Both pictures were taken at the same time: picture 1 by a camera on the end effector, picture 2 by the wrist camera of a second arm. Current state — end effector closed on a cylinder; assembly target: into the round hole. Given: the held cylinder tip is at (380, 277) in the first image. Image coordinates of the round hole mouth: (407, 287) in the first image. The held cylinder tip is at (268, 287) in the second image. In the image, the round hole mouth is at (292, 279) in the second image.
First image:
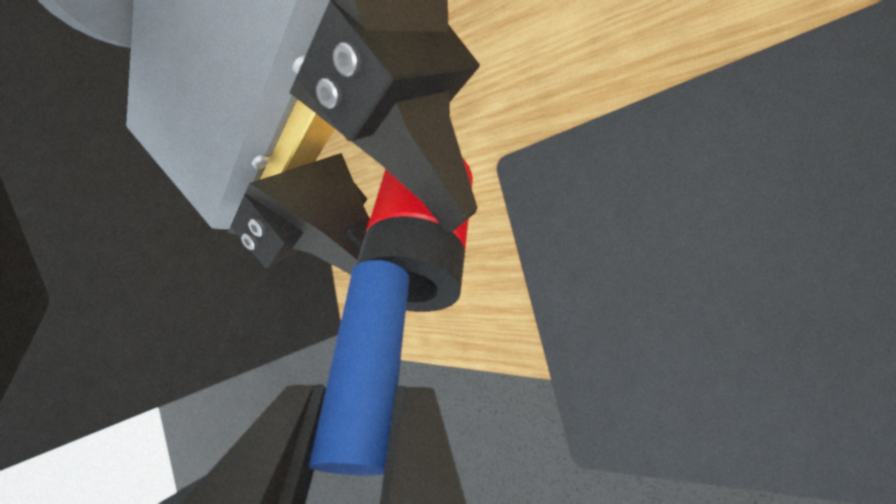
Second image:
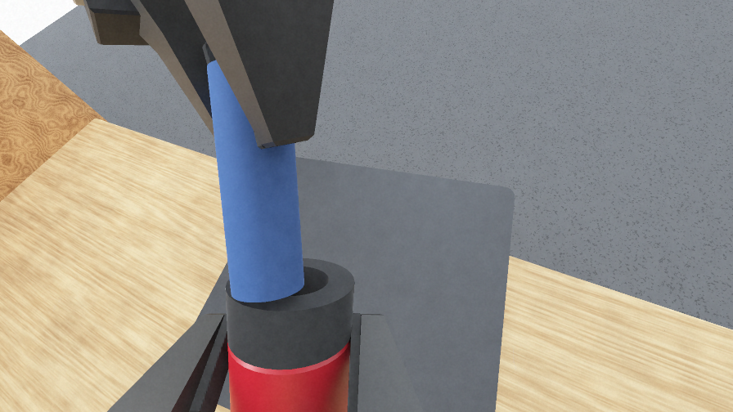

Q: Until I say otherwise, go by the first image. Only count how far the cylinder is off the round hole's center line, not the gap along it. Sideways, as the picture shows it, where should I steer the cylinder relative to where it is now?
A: Further right
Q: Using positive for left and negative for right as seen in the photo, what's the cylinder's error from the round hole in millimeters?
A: +6.8 mm
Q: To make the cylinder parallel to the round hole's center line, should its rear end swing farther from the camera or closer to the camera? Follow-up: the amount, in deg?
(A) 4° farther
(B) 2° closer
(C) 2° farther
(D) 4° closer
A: A
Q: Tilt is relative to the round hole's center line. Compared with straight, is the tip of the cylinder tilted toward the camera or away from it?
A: The tip is tilted 4° away from the camera.
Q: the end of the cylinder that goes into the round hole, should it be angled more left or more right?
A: right
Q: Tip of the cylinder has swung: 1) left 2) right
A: 1
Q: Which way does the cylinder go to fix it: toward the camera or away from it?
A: Away from the camera, 5.8 mm.
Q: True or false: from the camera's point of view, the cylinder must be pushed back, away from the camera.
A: True
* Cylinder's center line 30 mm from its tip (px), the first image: (359, 409)
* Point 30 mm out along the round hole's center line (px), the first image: (382, 411)
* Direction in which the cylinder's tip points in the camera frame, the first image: [0.03, -0.80, 0.60]
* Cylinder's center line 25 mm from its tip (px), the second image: (257, 157)
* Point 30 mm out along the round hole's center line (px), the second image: (293, 142)
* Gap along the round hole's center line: 2.0 mm
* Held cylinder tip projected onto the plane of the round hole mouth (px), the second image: (269, 296)
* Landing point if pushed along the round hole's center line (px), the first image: (382, 270)
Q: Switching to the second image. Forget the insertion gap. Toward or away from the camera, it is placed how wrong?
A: Too much toward the camera
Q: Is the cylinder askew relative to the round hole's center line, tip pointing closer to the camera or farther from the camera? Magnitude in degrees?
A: Closer, 4°
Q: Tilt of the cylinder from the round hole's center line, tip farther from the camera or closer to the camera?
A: Closer
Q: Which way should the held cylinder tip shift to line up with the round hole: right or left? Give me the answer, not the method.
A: Right
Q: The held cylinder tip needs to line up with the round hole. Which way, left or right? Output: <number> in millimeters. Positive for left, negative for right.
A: -4.8
